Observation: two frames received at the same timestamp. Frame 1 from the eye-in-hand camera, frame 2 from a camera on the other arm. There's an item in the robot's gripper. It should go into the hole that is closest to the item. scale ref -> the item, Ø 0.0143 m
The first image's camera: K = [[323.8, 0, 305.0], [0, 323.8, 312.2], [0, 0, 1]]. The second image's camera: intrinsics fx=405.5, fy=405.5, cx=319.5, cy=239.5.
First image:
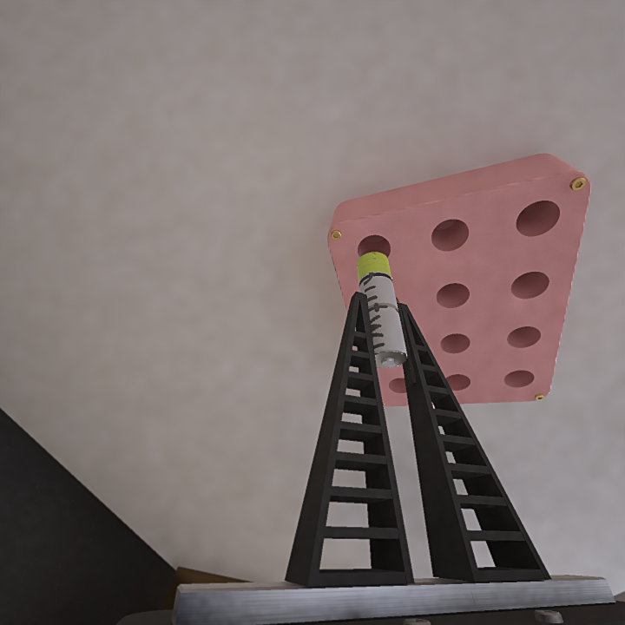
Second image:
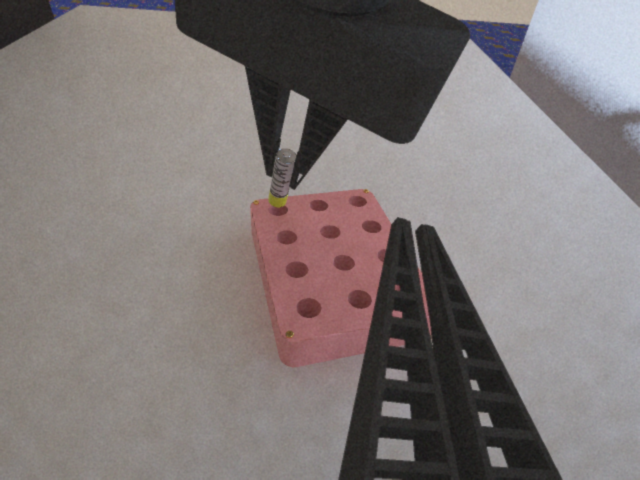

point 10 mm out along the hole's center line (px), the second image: (278, 199)
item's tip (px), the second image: (277, 200)
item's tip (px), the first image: (372, 262)
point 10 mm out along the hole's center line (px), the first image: (373, 260)
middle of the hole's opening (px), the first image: (373, 250)

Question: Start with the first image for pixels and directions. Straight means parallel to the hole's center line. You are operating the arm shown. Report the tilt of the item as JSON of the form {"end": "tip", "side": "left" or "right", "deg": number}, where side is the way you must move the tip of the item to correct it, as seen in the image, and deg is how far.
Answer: {"end": "tip", "side": "right", "deg": 7}

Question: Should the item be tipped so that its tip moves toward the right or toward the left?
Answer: Its tip should move toward the right.
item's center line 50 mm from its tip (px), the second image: (286, 155)

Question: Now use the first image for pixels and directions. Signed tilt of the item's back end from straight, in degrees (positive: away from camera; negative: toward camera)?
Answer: +16°

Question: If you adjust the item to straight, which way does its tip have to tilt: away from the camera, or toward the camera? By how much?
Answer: Away from the camera, 16 degrees
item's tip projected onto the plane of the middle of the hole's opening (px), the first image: (372, 252)
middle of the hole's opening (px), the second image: (278, 209)
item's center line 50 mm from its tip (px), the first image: (387, 360)
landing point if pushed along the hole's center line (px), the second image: (277, 210)
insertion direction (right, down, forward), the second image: [-0.07, 0.74, 0.66]

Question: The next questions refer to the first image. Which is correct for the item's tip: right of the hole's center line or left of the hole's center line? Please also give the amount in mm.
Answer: left, 1 mm

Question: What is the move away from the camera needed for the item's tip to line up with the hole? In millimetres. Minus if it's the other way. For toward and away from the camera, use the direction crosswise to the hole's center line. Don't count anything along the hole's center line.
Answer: -1

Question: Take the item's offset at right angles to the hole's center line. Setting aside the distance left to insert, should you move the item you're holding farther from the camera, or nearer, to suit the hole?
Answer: Nearer
